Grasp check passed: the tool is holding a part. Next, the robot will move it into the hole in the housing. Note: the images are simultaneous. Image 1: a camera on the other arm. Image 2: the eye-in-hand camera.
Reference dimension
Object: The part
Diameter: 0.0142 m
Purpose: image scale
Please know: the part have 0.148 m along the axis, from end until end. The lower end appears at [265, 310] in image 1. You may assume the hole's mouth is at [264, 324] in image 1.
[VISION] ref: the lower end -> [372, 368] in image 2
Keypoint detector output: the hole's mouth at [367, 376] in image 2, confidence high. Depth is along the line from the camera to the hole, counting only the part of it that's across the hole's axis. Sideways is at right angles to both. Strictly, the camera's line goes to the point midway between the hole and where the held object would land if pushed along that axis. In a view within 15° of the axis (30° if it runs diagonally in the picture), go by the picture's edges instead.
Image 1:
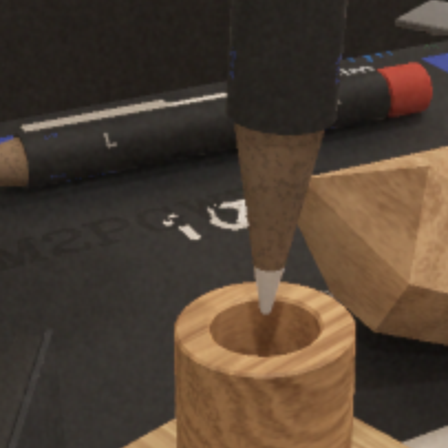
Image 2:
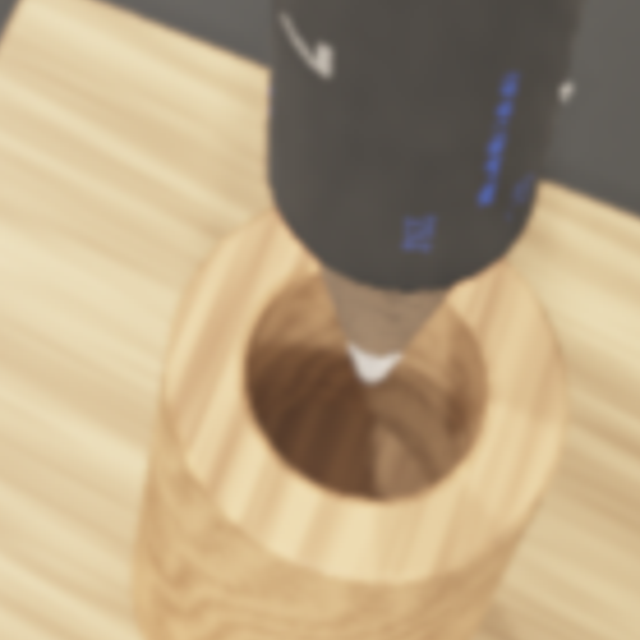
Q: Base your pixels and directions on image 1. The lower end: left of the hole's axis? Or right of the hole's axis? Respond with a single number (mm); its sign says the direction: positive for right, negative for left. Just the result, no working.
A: 0
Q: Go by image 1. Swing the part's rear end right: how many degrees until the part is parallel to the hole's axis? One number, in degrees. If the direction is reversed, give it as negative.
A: -3.8
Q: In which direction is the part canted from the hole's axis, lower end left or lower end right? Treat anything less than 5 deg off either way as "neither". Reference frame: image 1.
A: neither
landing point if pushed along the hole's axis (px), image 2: [368, 380]
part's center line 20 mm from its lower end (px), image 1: [275, 176]
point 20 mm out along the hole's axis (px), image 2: [410, 242]
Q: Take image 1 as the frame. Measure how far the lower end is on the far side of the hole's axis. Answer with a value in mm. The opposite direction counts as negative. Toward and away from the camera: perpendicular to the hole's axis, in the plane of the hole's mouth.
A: 0
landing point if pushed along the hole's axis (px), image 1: [265, 323]
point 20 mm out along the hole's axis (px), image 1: [265, 189]
